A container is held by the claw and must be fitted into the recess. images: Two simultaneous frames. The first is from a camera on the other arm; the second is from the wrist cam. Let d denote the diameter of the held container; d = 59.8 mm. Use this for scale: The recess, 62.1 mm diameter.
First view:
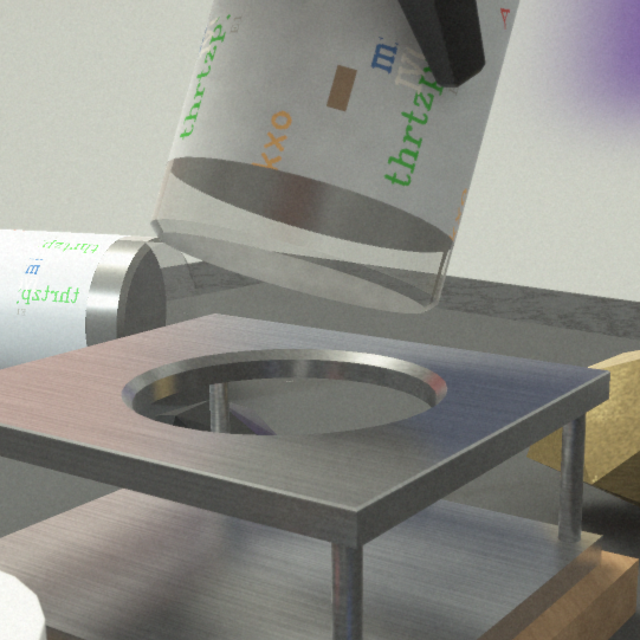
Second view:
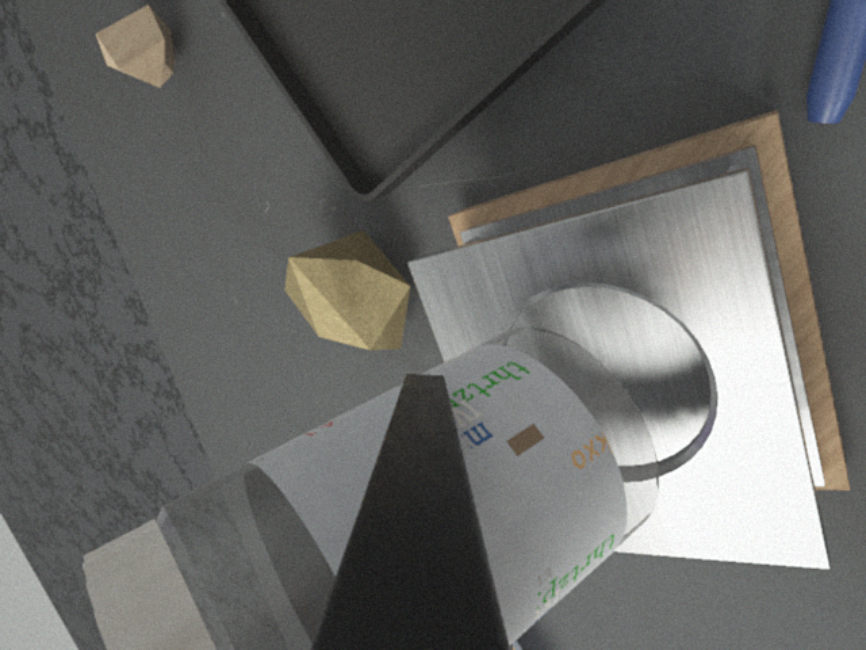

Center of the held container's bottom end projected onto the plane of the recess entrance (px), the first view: [293, 384]
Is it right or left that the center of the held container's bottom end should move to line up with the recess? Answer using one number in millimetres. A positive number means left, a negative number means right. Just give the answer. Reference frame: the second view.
-2.0
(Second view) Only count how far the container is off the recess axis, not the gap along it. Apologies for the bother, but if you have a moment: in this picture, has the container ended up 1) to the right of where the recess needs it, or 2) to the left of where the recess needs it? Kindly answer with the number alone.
2
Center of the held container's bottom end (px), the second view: [562, 428]
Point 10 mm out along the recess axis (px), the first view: [284, 338]
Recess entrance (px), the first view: [285, 386]
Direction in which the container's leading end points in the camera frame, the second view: [0.78, -0.36, 0.51]
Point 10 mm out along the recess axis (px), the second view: [585, 405]
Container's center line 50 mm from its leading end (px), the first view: [357, 40]
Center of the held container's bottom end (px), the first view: [292, 275]
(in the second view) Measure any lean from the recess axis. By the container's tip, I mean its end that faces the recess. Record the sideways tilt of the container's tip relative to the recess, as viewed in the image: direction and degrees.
Right, 19.5°
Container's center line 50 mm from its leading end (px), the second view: [413, 529]
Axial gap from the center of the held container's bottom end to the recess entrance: 22.7 mm
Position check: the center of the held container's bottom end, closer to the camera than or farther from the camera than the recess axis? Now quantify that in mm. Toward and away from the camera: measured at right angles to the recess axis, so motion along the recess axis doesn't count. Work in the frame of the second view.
Farther, 1.4 mm
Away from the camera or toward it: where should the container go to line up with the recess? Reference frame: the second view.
Toward it
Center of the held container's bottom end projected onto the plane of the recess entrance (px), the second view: [586, 388]
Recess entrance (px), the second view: [594, 388]
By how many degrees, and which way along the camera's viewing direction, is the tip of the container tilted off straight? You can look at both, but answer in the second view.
12.7° toward the camera
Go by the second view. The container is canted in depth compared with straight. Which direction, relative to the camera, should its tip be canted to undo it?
Away from the camera
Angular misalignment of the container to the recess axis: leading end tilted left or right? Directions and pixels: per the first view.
Left
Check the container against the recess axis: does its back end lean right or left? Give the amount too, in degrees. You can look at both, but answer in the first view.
Right, 16.3 degrees
